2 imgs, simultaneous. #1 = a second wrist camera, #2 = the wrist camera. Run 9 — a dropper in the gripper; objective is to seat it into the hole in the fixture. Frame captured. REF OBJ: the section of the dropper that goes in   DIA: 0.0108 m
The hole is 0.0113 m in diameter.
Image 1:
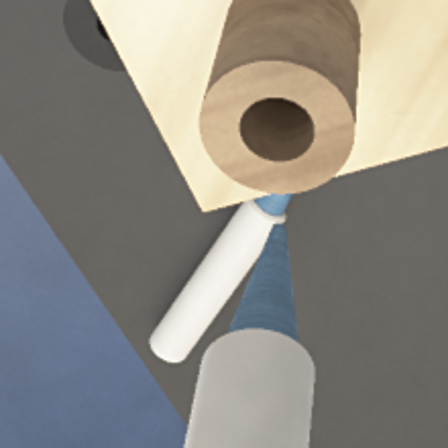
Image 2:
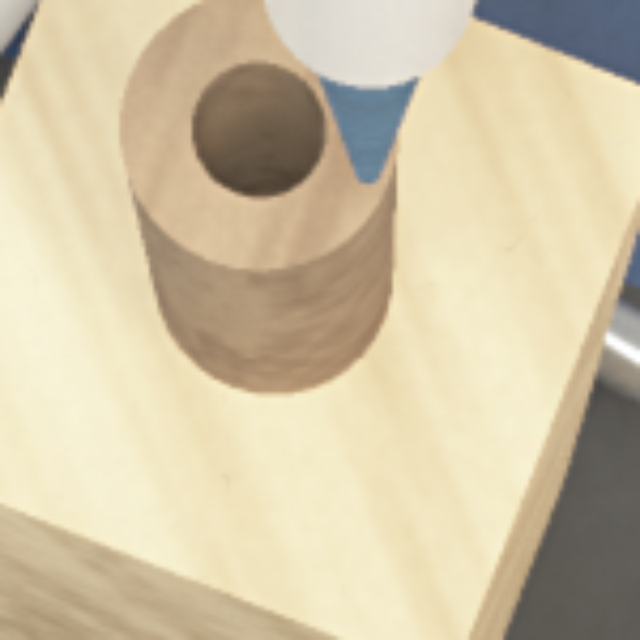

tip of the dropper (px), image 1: (278, 228)
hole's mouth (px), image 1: (277, 130)
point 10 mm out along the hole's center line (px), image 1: (271, 167)
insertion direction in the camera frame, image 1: [-0.02, -0.60, 0.80]
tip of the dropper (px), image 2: (368, 170)
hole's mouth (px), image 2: (259, 130)
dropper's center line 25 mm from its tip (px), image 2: (369, 18)
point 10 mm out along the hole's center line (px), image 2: (253, 74)
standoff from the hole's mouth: 9 mm
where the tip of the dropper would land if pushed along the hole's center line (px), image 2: (367, 216)
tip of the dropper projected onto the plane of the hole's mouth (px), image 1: (283, 193)

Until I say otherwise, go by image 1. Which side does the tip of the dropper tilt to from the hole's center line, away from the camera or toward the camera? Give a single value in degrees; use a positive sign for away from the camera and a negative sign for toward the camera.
0

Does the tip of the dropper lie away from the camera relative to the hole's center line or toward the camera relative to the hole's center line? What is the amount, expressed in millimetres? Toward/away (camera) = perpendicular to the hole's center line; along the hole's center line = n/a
away, 11 mm

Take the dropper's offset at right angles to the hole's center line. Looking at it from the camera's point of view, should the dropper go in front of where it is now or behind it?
front
